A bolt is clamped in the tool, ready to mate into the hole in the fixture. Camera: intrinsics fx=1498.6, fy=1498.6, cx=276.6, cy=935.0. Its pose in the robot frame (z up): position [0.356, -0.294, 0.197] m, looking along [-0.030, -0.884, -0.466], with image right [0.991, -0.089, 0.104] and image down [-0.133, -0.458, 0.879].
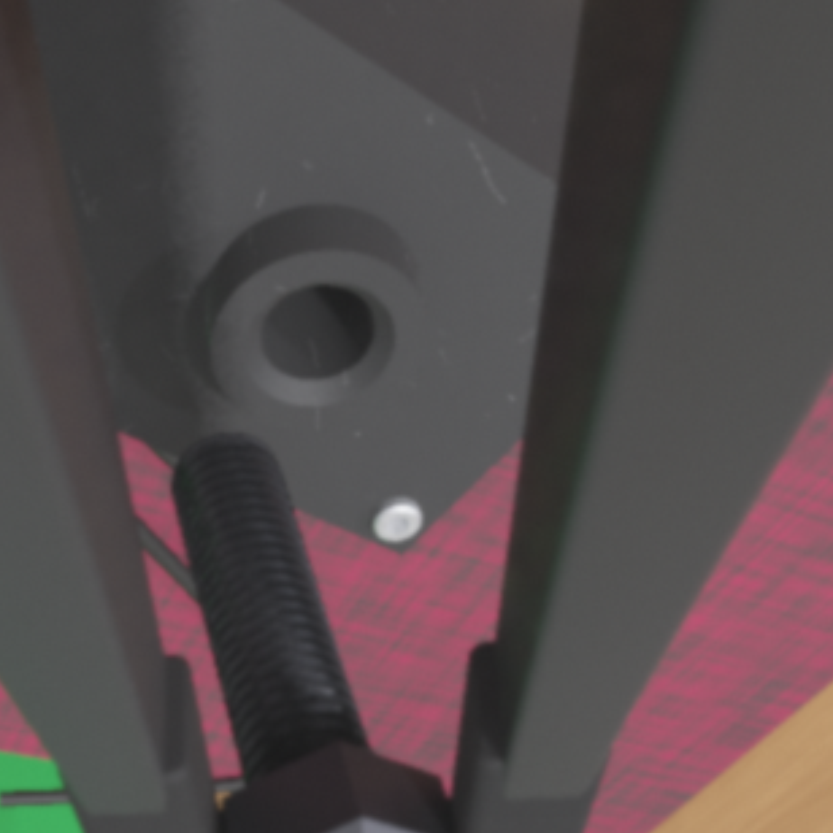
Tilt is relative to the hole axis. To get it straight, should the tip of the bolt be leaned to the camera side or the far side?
Lean it 7.7° to the camera side.
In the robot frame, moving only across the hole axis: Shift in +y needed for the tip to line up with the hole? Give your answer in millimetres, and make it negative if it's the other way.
+4
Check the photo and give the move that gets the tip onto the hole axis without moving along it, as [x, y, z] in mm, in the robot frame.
[11.8, 4.1, 0.0]
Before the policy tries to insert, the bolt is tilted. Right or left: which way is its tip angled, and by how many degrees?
Left, 6.3 degrees
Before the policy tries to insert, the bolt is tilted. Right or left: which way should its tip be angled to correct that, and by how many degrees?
Right, 6.3 degrees
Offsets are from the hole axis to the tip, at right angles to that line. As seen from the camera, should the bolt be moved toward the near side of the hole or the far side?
near
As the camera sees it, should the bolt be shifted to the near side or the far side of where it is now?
the near side
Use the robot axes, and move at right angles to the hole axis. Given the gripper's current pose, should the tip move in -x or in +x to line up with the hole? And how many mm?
12 mm +x
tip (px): (224, 478)
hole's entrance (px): (319, 346)
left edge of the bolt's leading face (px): (171, 490)
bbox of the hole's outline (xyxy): [261, 297, 377, 392]
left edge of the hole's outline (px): (262, 355)
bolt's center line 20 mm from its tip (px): (261, 604)
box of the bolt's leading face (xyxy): [170, 430, 278, 523]
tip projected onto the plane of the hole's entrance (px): (214, 392)
